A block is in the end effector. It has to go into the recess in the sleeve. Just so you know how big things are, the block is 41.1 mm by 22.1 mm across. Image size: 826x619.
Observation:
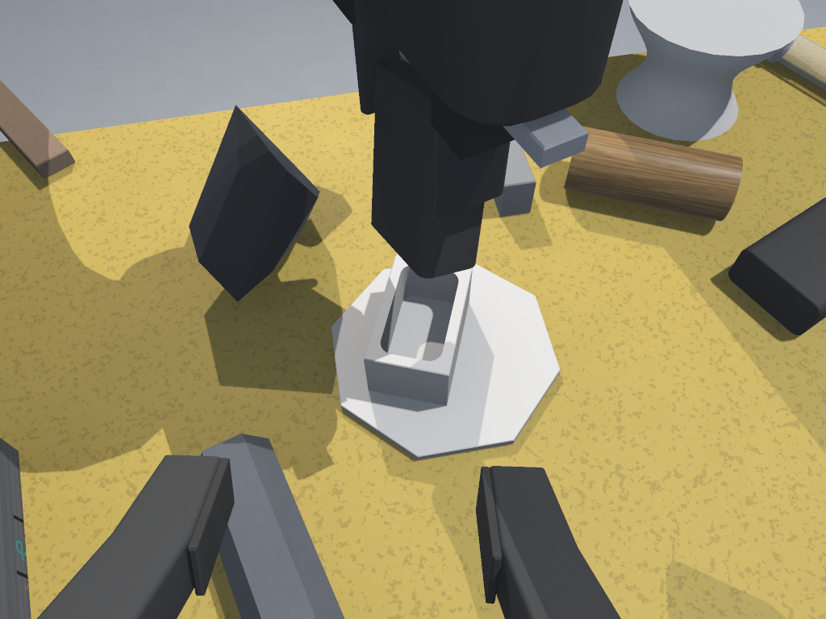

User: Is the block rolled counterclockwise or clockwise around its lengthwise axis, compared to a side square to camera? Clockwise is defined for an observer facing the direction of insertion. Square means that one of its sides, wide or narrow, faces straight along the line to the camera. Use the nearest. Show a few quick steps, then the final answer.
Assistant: Across its leading end, its midline runs from [393, 249] to [447, 237]
Square to the camera, that would run from [390, 240] to [451, 246]
So it's rolled about 31° counterclockwise
=> counterclockwise
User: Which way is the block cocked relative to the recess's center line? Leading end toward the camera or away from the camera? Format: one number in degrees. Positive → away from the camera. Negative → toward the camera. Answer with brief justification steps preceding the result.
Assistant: If it were straight, the block would be seen about 39° from end-on
It's seen about 59° from end-on
Its upper end leans 59 - 39 = 20° away from the camera, so its leading end points toward the camera
=> -20
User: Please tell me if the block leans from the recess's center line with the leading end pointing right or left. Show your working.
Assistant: Leading end at [421, 243]
30 mm back along its center line: [428, 162]
If it were straight, that would be at [421, 181]
The difference has a component of 7.3 px right
At about 3.19 px/mm, that's 7.3 / 3.19 = 2.3 mm
Its upper end leans asin(2.3 / 30) = 4° that way, so its leading end points left
=> left
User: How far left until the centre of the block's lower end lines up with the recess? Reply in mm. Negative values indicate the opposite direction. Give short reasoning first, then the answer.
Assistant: Leading end at [421, 243], recess at [420, 310]
Gap along the axis ≈ 39.4 mm
Pushed straight in, it lands at [421, 306]
Its miss has a component of 0.8 px right
Scale that way ≈ 2.53 px/mm
Offset = 0.8 / 2.53 = 0.3 mm
=> +0.3
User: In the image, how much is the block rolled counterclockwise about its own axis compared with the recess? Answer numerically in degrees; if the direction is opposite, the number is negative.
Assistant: +40
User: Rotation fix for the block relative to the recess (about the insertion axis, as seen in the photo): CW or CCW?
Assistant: CW
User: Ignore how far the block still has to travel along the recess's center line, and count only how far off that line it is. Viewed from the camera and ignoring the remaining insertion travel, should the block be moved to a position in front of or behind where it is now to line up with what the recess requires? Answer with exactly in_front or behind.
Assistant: in_front
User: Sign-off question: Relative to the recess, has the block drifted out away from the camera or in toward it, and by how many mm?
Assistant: Out away from the camera, 1.9 mm
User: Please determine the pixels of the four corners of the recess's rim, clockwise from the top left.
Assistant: [403, 263], [460, 273], [439, 363], [377, 351]
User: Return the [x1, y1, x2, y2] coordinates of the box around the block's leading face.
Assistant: [368, 211, 478, 280]
